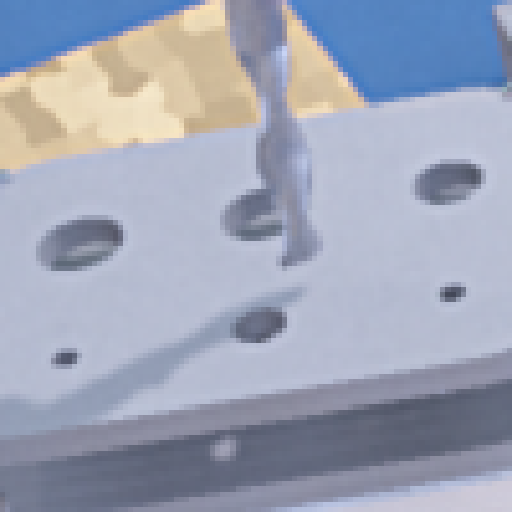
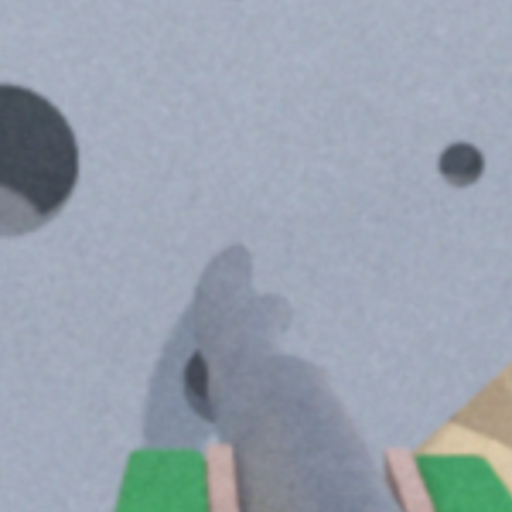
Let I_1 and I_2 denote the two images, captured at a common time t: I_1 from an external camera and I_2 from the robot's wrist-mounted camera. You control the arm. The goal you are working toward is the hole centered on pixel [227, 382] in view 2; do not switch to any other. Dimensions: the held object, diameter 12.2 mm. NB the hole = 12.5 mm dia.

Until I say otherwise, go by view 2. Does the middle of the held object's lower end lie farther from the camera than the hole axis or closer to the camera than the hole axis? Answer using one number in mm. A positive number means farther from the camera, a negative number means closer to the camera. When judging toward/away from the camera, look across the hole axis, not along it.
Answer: -15.9

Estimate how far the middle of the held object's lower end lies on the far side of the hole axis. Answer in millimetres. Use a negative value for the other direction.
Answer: -15.9

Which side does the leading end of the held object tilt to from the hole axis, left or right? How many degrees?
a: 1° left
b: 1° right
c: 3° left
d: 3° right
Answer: c

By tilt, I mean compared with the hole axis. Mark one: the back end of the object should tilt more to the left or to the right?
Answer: left

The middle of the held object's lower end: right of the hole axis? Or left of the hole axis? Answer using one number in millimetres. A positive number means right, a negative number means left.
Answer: 2.1

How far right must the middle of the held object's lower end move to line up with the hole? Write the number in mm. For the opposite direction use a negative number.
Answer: -2.1

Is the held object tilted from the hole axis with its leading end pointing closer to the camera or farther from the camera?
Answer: farther

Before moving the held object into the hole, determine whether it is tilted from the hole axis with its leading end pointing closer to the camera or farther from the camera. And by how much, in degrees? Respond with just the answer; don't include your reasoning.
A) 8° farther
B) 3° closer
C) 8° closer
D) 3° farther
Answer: D
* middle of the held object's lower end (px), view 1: (301,255)
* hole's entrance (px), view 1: (259,325)
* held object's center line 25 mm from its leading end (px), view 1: (283,163)
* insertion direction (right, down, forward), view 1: [0.11, 0.76, 0.64]
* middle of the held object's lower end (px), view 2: (231,288)
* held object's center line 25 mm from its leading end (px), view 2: (248,335)
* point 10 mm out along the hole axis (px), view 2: (230,408)
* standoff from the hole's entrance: 8.9 mm
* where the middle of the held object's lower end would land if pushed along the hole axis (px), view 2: (228,270)
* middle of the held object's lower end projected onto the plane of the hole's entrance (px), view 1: (310,286)
